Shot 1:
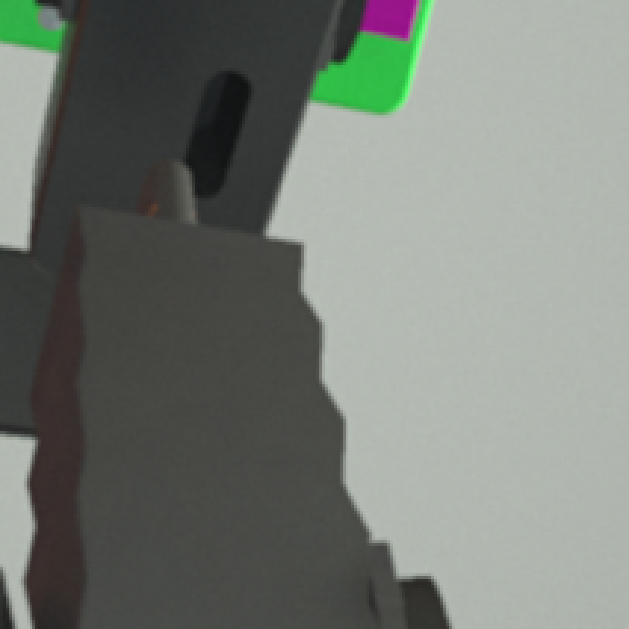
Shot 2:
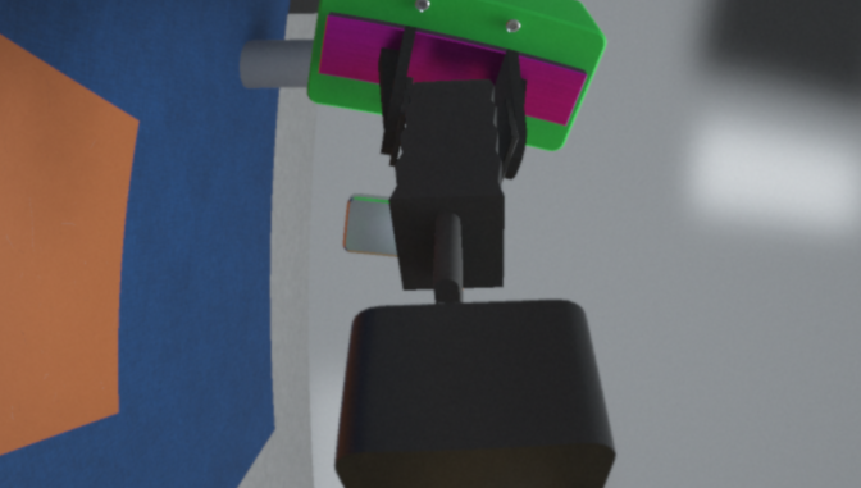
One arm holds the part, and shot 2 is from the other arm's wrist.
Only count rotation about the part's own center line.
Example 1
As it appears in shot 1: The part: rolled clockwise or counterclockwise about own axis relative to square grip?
Clockwise
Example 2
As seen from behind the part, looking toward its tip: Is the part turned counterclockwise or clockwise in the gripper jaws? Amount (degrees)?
17° clockwise
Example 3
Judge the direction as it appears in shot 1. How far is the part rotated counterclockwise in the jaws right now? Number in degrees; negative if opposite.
-17
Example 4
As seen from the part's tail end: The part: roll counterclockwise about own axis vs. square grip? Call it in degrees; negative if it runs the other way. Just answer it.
-17
